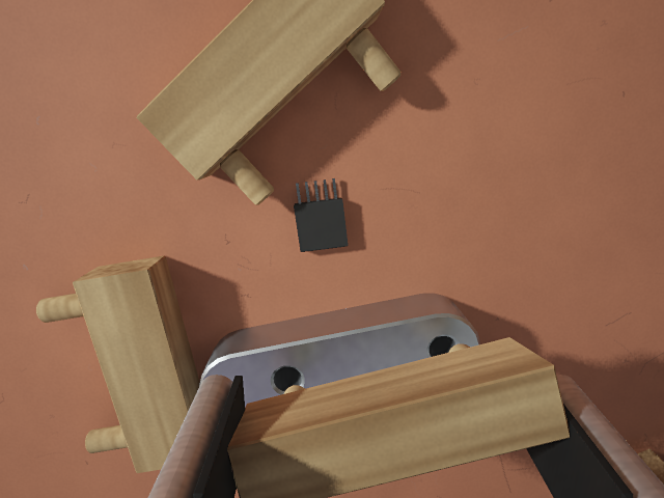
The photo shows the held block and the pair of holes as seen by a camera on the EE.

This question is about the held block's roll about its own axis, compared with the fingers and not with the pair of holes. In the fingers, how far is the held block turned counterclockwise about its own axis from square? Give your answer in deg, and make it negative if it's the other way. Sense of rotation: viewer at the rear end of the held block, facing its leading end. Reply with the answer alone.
+14
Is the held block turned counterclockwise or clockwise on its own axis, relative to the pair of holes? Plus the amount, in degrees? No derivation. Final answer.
Counterclockwise, 3°
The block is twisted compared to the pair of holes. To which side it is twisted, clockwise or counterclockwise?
Counterclockwise
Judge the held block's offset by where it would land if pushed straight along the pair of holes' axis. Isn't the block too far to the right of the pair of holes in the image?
Yes
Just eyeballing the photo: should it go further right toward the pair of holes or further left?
It should go further left.
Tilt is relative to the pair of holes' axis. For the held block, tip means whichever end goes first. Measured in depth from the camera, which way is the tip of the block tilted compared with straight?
Away from the camera
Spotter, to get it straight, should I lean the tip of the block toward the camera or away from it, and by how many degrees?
Toward the camera, 12°
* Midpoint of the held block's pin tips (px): (378, 376)
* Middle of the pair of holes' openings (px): (365, 365)
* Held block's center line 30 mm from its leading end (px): (394, 431)
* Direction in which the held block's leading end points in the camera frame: [0.00, -0.05, 1.00]
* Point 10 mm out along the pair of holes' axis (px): (369, 386)
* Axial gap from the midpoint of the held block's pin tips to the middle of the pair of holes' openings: 7.0 mm
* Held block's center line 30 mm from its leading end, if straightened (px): (400, 461)
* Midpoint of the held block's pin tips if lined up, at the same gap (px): (368, 379)
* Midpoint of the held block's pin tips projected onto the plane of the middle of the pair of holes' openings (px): (374, 362)
